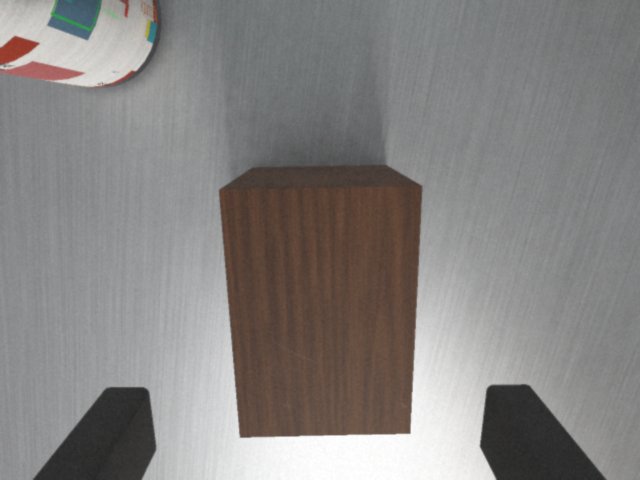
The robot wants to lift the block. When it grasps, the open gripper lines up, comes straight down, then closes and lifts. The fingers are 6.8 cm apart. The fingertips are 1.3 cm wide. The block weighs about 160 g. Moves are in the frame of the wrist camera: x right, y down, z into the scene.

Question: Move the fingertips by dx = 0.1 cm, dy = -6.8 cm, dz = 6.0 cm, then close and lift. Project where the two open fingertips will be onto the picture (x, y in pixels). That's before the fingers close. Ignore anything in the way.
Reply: (224, 151) and (417, 150)

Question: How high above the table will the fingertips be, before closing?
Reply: 2.4 cm

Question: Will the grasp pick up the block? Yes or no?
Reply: No
